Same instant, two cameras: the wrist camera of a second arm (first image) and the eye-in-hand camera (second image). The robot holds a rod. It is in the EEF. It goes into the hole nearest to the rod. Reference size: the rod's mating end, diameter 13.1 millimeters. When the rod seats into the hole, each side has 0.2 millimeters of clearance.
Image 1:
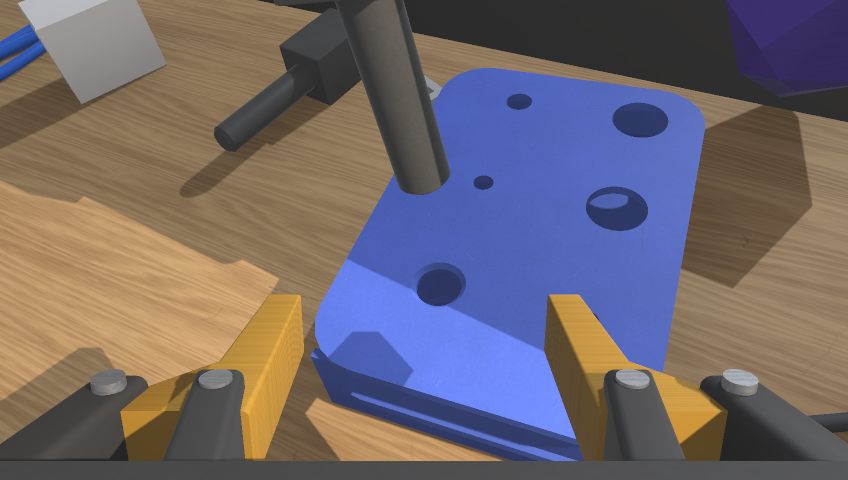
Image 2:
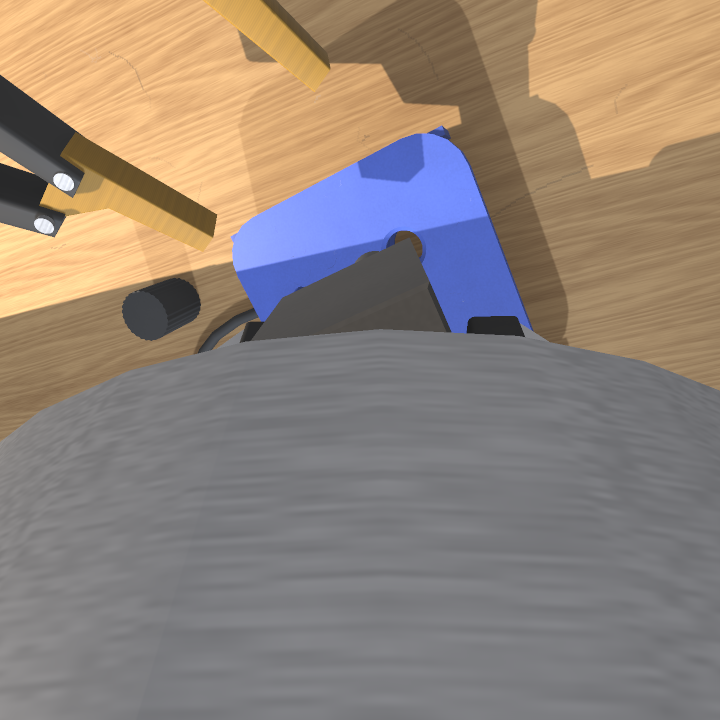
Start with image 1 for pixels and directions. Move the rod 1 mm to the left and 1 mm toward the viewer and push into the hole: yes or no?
No. That move goes the wrong way. Tilt the rod's rear end 7 degrees to the right and 9 degrees toward the viewer, pivoting on its leading end. Shift the rod 1 mm to the left and 1 mm away from the viewer. Then guide it straight in.
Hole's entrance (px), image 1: (438, 284)
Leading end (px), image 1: (425, 181)
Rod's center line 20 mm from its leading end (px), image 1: (403, 111)
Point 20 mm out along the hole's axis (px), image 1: (431, 240)
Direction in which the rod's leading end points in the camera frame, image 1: [0.25, 0.73, 0.64]
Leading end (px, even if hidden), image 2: (375, 273)
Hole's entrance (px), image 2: (403, 250)
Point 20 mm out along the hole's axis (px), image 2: (393, 259)
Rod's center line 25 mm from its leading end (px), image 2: (374, 294)
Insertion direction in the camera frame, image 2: [0.23, -0.35, 0.91]
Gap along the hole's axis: 43 mm
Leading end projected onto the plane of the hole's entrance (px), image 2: (400, 249)
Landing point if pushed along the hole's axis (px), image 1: (441, 286)
